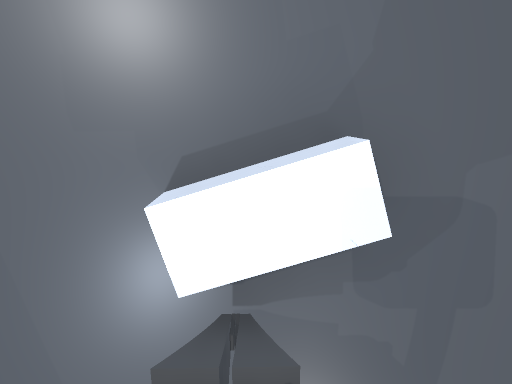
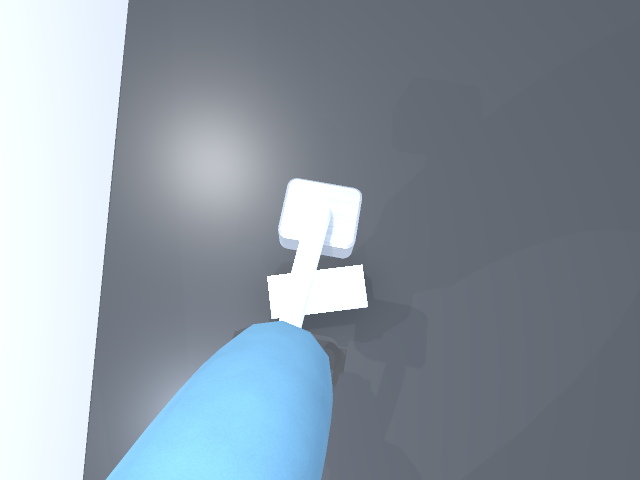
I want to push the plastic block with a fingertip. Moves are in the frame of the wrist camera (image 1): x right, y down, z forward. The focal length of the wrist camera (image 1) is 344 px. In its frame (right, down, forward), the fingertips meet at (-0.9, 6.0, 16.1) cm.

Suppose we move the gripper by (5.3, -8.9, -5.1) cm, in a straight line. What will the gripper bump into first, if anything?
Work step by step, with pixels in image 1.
Path of the gripper's tip: (236, 320) to (393, 103)
Height above the table: 1.2 cm to 4.3 cm
After 2.8 cm, a finger hits the plastic block at (241, 279).
Answer: The plastic block
